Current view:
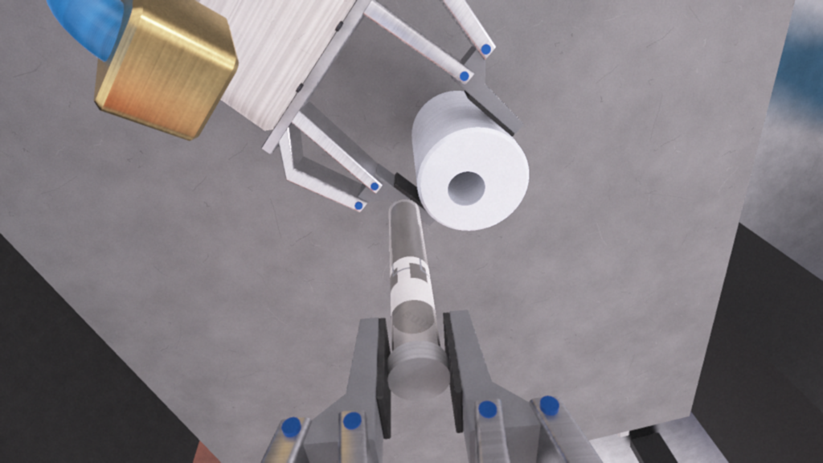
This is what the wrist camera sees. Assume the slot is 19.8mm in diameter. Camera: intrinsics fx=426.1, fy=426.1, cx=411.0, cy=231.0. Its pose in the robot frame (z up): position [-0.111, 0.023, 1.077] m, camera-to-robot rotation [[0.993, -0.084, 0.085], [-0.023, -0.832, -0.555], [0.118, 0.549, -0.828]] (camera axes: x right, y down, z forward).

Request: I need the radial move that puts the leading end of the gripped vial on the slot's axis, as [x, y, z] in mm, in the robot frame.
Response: [32.9, 9.4, 2.1]
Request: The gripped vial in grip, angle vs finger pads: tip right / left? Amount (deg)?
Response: 1 deg left
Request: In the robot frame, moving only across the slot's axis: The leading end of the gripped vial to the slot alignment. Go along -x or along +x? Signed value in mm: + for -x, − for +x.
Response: -32.9
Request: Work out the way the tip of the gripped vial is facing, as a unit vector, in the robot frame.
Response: [0.06, -0.05, -1.00]
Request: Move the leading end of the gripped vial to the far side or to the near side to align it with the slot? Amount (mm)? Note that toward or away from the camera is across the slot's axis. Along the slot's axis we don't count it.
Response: 3.7 mm to the near side
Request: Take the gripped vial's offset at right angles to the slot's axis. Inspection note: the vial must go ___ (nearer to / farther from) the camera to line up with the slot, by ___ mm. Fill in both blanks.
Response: Nearer to, 3.7 mm
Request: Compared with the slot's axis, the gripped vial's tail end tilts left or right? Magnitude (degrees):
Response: 1 deg right
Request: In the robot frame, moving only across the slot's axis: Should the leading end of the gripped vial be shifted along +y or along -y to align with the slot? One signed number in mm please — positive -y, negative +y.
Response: -9.4
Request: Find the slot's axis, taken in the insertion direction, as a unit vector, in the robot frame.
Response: [0.08, -0.05, -1.00]
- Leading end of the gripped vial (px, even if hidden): (403, 211)
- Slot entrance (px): (466, 189)
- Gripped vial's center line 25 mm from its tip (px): (406, 236)
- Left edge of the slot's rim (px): (447, 192)
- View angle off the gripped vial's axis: 28 deg
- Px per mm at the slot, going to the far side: 1.7
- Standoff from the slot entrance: 4.7 mm
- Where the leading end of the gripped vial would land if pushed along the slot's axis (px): (403, 207)
